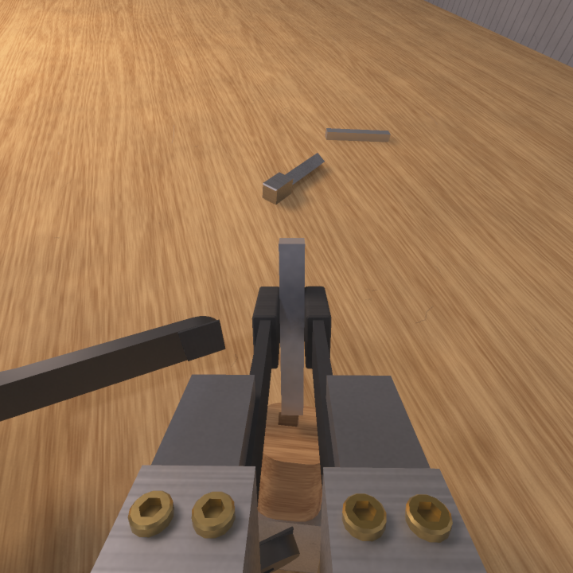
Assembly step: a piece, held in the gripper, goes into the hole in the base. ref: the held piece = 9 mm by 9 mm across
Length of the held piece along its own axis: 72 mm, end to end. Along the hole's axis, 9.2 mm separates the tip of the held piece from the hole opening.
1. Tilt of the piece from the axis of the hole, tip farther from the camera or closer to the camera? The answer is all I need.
Farther
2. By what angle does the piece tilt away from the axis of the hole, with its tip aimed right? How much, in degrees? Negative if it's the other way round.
7
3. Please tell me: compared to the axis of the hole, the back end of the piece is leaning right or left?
Left
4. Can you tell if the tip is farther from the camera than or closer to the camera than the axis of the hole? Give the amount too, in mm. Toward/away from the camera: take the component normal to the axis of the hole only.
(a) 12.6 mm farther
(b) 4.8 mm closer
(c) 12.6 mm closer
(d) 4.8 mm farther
b
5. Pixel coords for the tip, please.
(292, 407)
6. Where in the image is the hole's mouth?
(288, 419)
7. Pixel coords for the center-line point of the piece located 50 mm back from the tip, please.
(292, 299)
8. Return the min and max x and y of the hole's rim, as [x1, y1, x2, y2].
[278, 412, 299, 427]
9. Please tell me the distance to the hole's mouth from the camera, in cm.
17.1 cm
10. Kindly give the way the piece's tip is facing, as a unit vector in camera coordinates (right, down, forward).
[0.01, 0.94, 0.35]
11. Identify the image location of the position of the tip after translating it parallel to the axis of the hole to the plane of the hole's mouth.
(289, 426)
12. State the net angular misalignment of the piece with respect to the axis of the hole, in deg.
9°
